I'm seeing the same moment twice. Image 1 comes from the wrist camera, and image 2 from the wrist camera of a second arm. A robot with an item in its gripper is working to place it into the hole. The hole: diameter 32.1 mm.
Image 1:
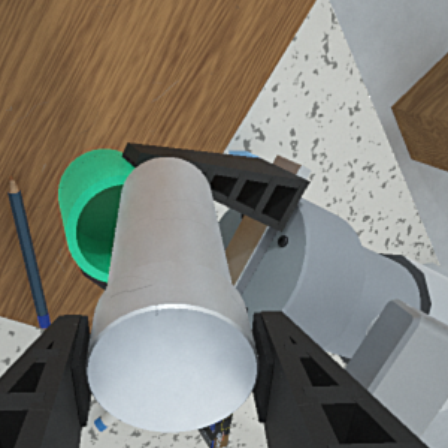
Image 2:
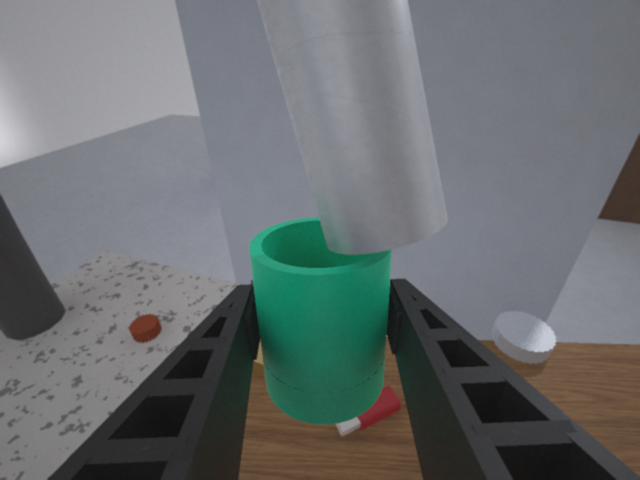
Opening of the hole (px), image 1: (124, 231)
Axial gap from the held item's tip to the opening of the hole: 5 mm
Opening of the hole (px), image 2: (320, 240)
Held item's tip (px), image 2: (384, 230)
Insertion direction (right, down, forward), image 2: [0.03, 0.92, 0.39]
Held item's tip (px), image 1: (166, 200)
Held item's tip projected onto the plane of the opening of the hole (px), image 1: (162, 196)
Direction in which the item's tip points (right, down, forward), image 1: [-0.02, -0.54, 0.84]
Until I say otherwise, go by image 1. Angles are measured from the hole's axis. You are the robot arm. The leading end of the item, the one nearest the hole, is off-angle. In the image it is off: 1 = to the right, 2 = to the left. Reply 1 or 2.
1
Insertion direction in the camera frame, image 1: [-0.26, -0.39, 0.89]
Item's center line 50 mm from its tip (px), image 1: (169, 290)
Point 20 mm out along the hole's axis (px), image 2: (318, 166)
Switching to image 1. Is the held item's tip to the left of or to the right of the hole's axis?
Right
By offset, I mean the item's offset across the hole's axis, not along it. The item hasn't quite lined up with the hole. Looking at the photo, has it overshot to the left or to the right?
It has overshot to the right.
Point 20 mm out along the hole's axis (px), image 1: (136, 253)
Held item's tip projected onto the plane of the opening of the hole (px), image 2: (383, 248)
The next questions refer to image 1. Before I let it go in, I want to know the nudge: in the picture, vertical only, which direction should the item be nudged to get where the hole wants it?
Down
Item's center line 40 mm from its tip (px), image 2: (343, 57)
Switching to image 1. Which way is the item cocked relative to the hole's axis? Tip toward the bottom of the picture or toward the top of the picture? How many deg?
Up, 8.7 deg
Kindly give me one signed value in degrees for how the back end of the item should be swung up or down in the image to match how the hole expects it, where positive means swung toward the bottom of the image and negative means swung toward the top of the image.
-8.7°
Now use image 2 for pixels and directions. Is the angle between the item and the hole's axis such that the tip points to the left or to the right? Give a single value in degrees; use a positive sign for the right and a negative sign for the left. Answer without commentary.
14.8
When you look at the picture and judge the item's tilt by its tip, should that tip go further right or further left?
The tip should go further left.
